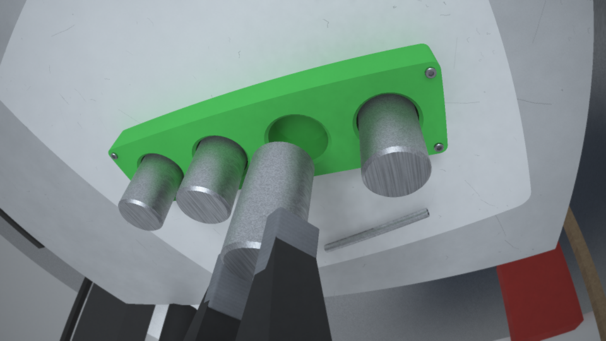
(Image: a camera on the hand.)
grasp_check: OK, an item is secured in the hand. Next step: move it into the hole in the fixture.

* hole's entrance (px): (297, 142)
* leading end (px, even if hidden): (283, 164)
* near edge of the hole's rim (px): (302, 117)
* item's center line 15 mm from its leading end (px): (278, 185)
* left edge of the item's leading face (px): (255, 159)
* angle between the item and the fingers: 0.0°
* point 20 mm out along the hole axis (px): (293, 166)
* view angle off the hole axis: 40.4°
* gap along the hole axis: 22.6 mm
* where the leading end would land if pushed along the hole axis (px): (288, 136)
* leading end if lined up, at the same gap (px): (293, 170)

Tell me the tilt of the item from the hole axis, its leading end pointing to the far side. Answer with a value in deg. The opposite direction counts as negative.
1.6

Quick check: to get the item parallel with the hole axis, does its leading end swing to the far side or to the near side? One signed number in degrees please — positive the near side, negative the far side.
1.6

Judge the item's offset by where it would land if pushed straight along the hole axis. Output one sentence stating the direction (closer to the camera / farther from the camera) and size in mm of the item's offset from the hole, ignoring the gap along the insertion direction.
The item is 2.9 mm closer to the camera.
